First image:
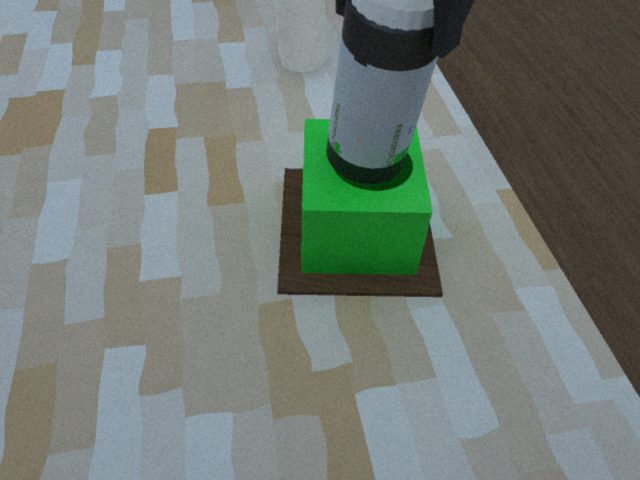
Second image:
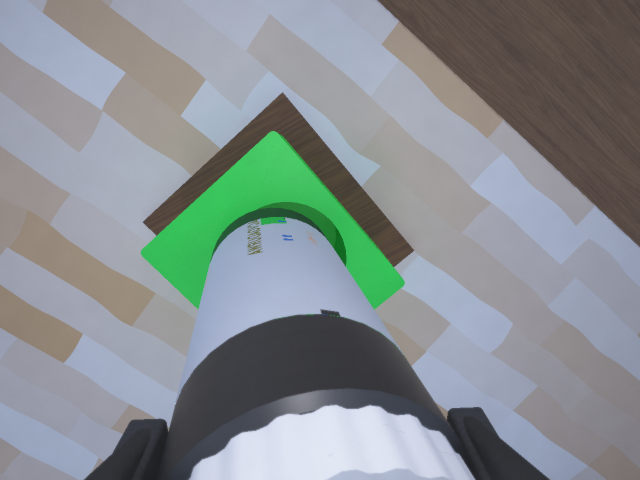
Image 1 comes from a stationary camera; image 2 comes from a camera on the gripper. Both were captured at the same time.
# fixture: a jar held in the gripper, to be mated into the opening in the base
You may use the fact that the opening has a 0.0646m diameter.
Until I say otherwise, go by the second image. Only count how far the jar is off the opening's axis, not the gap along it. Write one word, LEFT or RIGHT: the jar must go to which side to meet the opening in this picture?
RIGHT
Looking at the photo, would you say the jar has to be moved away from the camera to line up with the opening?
No
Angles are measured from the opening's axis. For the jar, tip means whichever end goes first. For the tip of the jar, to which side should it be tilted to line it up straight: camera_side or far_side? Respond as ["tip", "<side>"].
["tip", "far_side"]
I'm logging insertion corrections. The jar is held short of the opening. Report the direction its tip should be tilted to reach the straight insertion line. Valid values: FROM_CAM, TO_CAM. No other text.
FROM_CAM
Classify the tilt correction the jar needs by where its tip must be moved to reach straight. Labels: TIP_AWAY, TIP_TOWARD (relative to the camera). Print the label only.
TIP_AWAY
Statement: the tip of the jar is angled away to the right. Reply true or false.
false
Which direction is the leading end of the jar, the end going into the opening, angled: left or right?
left
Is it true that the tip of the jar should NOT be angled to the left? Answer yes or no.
yes
